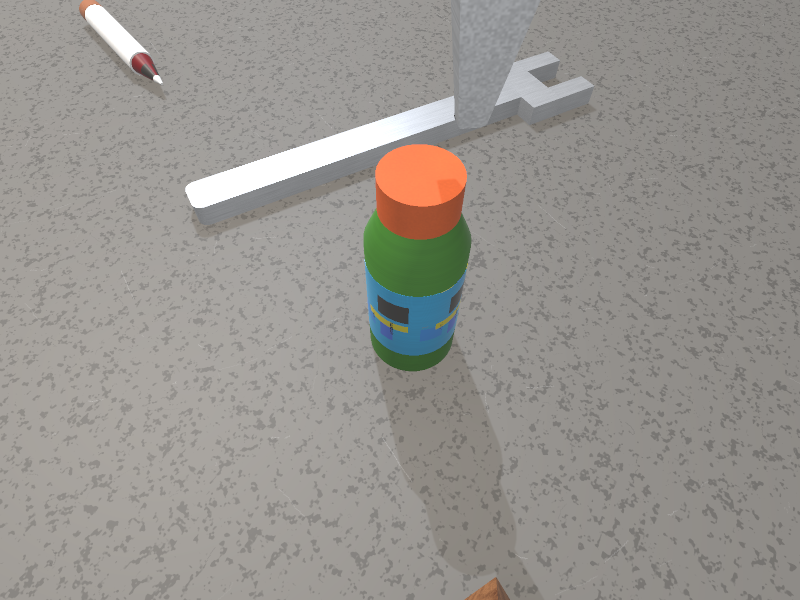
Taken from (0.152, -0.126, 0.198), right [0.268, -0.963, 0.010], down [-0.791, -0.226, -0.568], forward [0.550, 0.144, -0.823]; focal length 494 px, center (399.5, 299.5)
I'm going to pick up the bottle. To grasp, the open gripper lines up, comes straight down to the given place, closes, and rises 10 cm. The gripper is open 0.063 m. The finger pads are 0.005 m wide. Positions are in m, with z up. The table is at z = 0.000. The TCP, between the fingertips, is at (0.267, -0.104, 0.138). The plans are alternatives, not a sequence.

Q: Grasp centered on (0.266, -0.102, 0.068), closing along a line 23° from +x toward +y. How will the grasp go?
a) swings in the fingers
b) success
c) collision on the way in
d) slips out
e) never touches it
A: b

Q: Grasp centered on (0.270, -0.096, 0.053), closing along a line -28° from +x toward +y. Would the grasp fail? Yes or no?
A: No

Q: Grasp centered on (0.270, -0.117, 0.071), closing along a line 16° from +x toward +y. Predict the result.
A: A finger catches its edge, and pushes it aside.

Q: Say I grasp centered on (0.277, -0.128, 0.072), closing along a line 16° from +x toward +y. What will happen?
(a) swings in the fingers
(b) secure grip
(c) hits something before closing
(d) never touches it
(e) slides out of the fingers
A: d

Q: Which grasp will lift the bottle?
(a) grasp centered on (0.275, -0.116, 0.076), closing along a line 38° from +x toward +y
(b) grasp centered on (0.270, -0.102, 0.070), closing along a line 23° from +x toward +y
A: (b)

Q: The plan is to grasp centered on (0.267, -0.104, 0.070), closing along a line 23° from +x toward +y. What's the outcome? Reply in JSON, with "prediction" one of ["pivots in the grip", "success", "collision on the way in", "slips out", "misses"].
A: {"prediction": "success"}

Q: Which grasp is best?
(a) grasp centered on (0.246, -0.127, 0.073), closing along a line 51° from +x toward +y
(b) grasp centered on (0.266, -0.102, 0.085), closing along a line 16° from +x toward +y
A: (b)

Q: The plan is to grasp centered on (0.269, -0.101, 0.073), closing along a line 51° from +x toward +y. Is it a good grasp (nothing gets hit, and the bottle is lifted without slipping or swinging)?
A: Yes.
